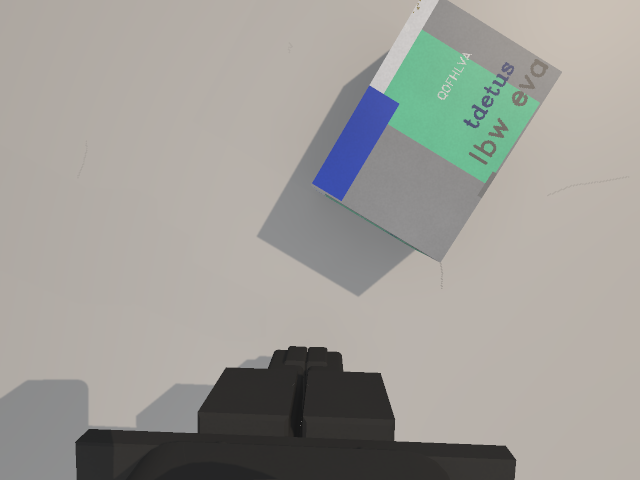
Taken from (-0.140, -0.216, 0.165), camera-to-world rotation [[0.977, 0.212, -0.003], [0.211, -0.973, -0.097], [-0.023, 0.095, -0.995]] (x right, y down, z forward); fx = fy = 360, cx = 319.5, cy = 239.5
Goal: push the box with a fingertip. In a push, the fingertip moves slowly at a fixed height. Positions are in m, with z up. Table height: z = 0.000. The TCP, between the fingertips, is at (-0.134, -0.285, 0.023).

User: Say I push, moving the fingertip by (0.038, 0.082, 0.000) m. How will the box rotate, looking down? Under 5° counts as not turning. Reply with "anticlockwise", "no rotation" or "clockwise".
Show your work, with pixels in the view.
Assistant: The push goes from (307, 373) to (447, 195).
In the view, it goes mostly up.
The center of mass is at (420, 139).
The push's line passes right of the center of mass.
Pushing up, right of the center of mass, turns it counterclockwise.
Answer: anticlockwise

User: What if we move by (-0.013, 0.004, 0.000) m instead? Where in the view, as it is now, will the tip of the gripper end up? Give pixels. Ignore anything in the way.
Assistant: (277, 355)

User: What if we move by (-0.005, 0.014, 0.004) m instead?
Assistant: (302, 341)

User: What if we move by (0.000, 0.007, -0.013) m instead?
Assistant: (312, 344)
